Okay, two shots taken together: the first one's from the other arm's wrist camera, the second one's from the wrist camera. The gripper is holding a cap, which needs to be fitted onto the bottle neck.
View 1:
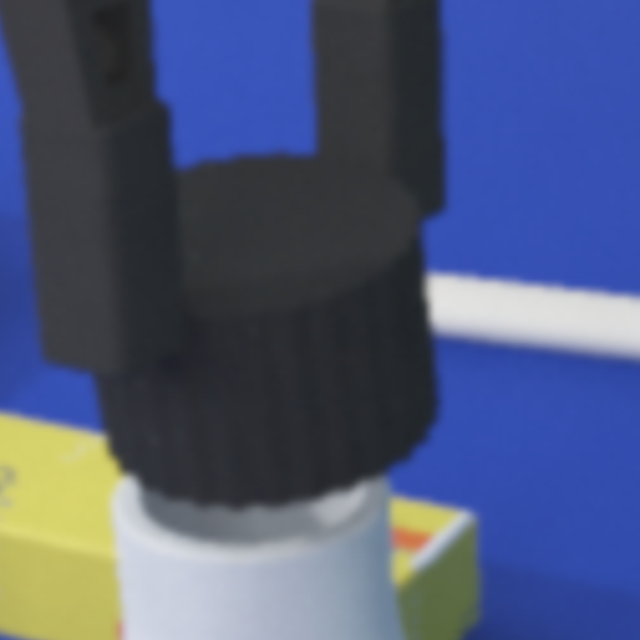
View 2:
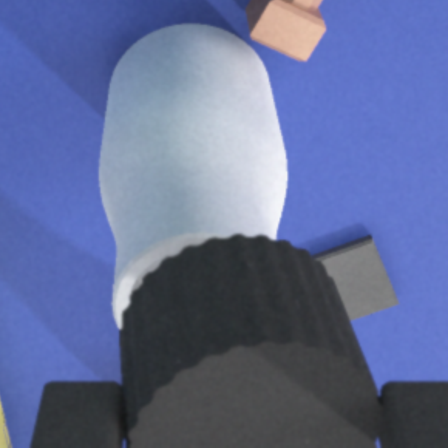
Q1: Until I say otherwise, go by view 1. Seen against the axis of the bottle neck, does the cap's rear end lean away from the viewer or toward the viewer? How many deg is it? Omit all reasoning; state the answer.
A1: 4 degrees toward

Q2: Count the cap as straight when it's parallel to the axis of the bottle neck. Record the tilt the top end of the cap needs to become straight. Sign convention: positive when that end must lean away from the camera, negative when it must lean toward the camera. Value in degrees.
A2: 4°

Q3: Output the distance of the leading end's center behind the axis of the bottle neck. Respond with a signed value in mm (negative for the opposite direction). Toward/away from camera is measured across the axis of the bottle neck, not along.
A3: -6.8

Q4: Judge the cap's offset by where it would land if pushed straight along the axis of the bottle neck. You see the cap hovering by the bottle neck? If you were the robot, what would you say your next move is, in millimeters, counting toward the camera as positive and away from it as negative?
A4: -6.8 mm

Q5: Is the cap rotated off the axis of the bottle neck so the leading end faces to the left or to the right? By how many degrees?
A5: 4 degrees right

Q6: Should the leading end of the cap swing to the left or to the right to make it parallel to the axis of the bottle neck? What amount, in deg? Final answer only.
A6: 4 degrees left
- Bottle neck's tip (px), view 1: (251, 491)
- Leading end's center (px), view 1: (272, 418)
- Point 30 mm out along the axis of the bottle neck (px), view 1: (227, 176)
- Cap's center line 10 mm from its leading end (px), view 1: (258, 317)
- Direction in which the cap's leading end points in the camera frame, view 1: [0.06, 0.78, 0.62]
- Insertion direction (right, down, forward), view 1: [0.00, 0.83, 0.56]
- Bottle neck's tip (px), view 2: (199, 305)
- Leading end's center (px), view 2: (231, 324)
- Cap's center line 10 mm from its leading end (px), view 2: (244, 385)
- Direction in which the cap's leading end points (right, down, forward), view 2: [-0.15, -0.39, 0.91]
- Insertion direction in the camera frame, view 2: [-0.05, -0.39, 0.92]
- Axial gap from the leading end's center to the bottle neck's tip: 10.3 mm
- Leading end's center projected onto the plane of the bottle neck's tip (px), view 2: (226, 271)
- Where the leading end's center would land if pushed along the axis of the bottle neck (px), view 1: (280, 523)

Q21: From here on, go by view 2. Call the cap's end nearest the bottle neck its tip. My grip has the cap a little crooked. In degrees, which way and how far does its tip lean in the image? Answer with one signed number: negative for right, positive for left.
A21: 6°

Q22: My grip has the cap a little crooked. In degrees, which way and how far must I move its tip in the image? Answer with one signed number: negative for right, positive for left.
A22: -6°

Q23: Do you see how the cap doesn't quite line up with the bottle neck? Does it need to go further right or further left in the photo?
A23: It needs to go further left.

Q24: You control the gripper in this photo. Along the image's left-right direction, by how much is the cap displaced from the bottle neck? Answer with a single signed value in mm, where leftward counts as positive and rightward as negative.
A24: -4.3 mm
